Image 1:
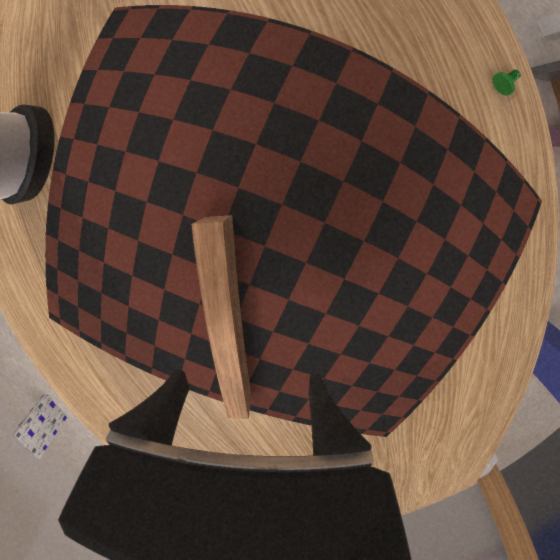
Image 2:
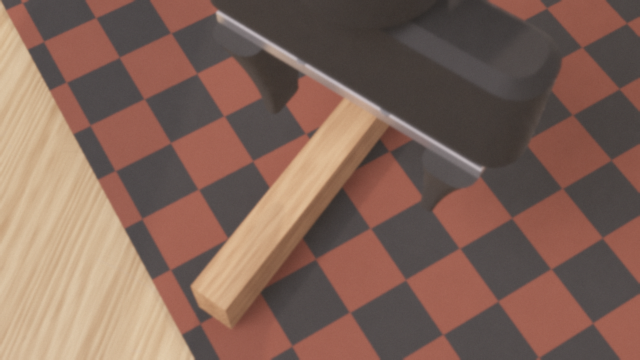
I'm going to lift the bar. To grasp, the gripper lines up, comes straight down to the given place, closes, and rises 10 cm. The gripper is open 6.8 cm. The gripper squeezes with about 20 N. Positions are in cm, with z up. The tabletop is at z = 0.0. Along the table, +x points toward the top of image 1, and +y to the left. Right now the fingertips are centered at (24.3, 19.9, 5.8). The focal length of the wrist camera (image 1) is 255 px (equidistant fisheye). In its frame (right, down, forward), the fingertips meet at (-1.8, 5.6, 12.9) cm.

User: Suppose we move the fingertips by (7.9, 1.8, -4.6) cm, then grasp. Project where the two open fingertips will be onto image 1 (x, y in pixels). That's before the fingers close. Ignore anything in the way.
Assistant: (166, 224) and (277, 219)

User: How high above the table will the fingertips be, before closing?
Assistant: 1.2 cm

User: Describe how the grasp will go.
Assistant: It's held firmly, and lifts cleanly.

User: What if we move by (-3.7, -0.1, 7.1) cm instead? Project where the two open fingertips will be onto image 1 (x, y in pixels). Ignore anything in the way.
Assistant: (172, 519) and (313, 532)

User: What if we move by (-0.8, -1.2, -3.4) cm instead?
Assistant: (221, 355) and (323, 356)

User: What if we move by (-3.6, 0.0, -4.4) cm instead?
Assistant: (212, 374) and (301, 376)

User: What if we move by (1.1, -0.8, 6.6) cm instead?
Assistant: (153, 477) and (347, 490)

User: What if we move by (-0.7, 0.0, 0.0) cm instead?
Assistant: (189, 388) and (308, 392)

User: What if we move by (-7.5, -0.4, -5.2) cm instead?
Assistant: (227, 399) and (304, 401)

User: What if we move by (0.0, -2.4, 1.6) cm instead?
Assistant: (223, 405) and (359, 404)
